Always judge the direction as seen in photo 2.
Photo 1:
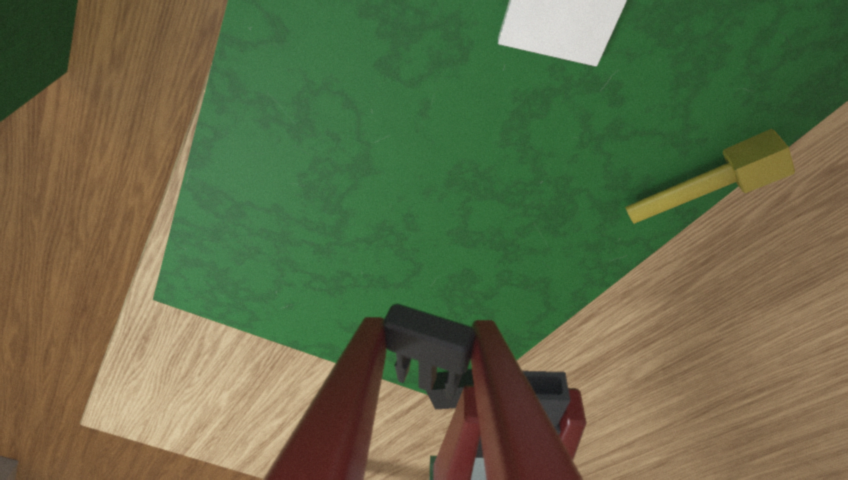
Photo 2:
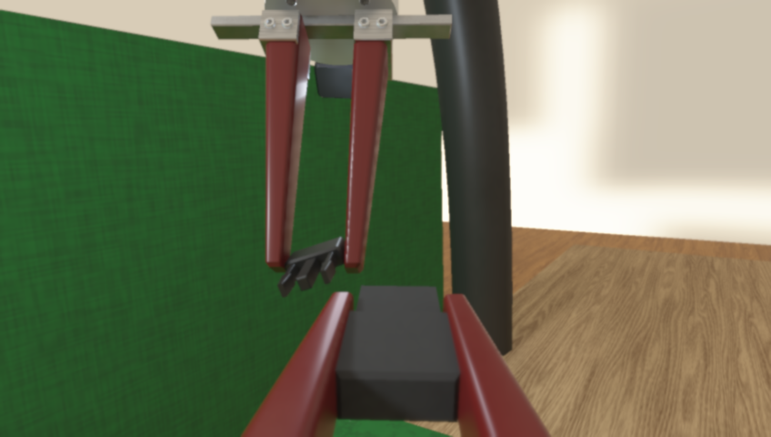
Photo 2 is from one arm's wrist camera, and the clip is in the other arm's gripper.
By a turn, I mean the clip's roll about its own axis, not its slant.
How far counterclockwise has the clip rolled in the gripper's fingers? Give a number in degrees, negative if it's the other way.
+19
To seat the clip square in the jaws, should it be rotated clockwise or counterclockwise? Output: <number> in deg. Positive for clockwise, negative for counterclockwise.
+19
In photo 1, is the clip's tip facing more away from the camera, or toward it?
away
